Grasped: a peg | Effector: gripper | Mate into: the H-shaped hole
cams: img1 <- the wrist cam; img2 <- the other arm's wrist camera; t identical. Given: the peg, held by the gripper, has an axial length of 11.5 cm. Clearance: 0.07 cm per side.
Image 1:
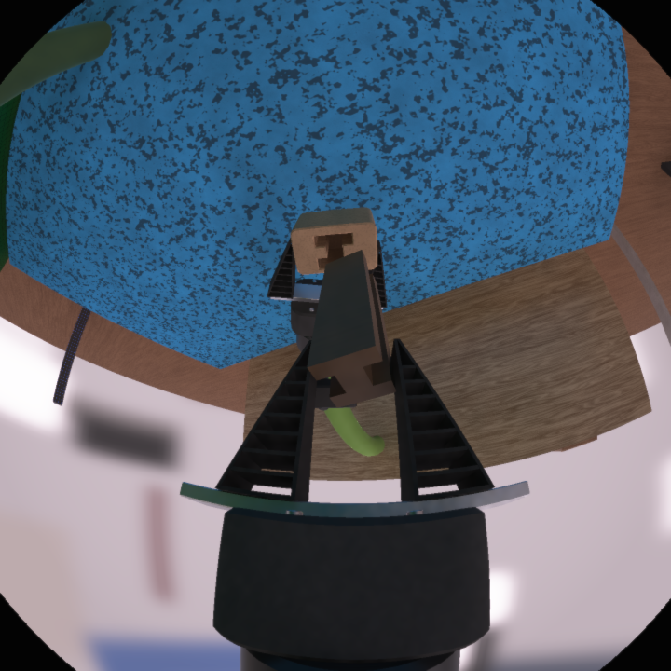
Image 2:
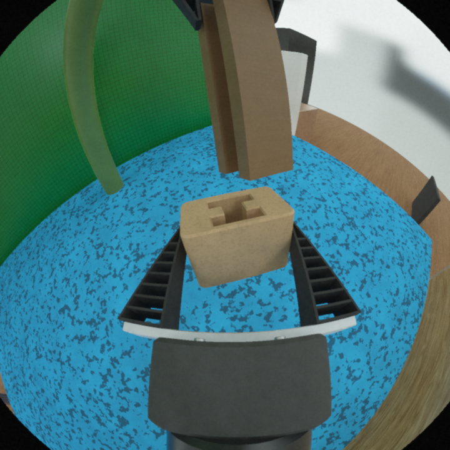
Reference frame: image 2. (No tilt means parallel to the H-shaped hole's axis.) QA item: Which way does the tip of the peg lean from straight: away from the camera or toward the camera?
The tip leans 5° toward the camera.
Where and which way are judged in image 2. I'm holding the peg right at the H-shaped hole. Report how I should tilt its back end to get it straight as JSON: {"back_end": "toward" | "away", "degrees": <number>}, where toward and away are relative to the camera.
{"back_end": "toward", "degrees": 5}
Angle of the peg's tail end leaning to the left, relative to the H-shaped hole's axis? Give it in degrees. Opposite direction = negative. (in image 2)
1
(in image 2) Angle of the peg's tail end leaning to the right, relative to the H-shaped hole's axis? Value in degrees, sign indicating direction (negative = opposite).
-1
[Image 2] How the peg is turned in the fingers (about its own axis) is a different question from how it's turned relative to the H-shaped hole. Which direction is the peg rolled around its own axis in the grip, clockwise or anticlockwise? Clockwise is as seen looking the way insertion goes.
anticlockwise
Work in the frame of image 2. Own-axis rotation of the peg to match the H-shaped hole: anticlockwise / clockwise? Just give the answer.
clockwise
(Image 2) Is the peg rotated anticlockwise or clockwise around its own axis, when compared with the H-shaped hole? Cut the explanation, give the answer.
anticlockwise
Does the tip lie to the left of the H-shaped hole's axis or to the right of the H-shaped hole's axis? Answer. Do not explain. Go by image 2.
right
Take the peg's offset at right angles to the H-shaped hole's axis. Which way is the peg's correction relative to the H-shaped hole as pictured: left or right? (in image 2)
Left
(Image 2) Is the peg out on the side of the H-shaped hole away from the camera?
No
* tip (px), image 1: (351, 273)
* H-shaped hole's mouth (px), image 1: (334, 251)
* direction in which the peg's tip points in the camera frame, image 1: [0.03, -0.62, 0.79]
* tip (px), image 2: (255, 170)
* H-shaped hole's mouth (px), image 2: (233, 207)
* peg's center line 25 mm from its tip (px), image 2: (251, 127)
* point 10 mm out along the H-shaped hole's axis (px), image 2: (231, 193)
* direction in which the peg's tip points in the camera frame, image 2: [0.13, 0.85, 0.50]
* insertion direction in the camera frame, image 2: [0.12, 0.80, 0.58]
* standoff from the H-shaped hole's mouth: 26.1 mm
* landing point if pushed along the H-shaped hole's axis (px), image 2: (256, 209)
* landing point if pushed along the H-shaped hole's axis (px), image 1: (351, 258)
